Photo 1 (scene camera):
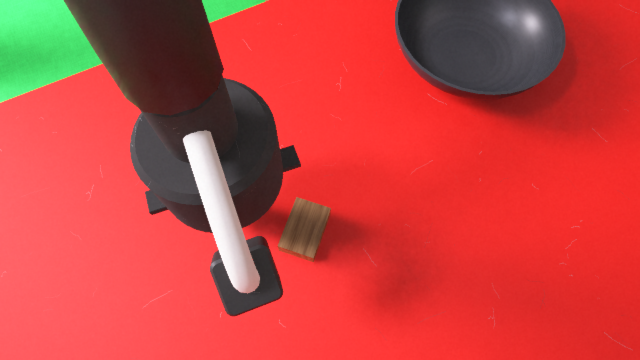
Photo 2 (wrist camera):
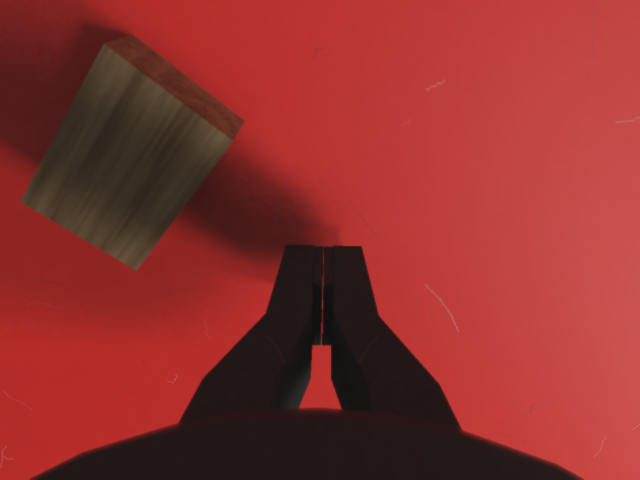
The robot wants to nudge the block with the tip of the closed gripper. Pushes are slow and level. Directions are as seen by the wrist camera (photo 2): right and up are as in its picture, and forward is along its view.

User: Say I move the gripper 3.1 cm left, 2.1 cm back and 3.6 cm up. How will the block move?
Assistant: It slides, and turns counterclockwise by about 40° (seen from above).

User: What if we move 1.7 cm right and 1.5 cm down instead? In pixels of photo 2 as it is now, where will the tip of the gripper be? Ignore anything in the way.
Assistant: (383, 328)
